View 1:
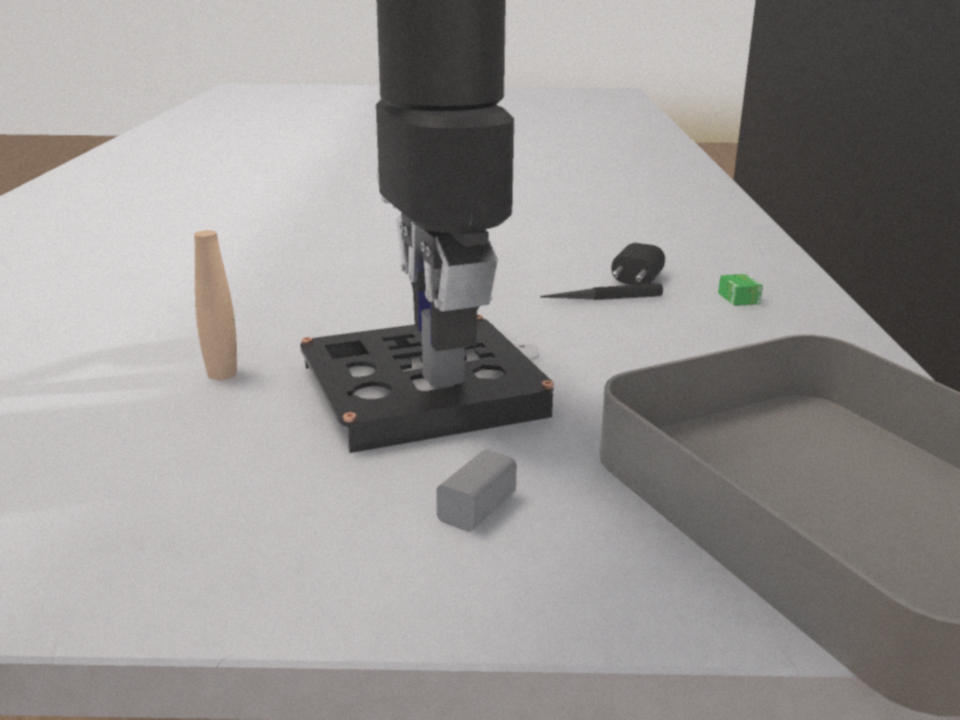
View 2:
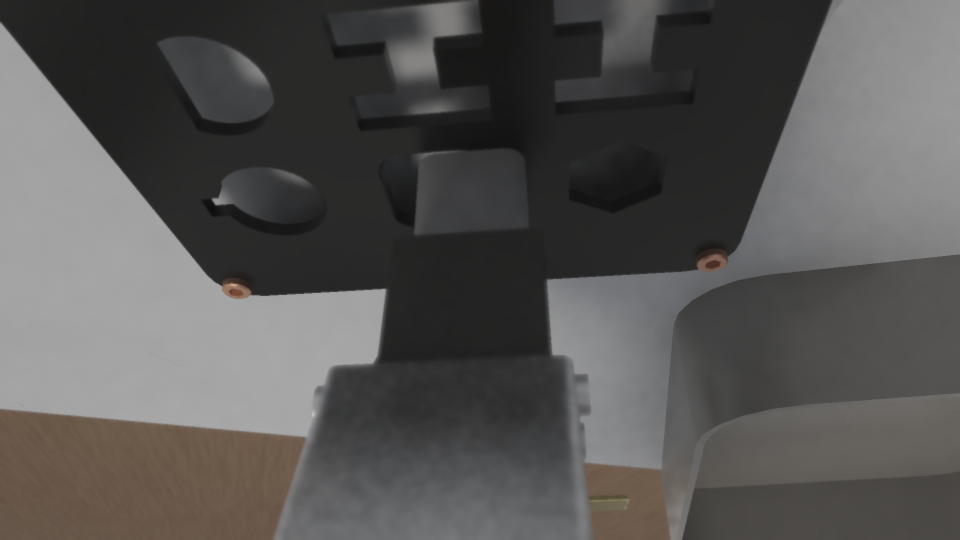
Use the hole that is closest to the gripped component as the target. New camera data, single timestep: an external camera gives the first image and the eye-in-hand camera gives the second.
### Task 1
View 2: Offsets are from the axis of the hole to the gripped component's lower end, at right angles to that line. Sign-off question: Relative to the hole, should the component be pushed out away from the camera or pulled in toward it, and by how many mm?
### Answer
Out away from the camera, 2 mm

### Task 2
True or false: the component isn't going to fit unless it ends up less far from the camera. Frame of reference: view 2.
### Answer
False

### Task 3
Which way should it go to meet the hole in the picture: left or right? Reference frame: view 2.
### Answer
Left

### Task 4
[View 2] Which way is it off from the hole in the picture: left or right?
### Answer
Right
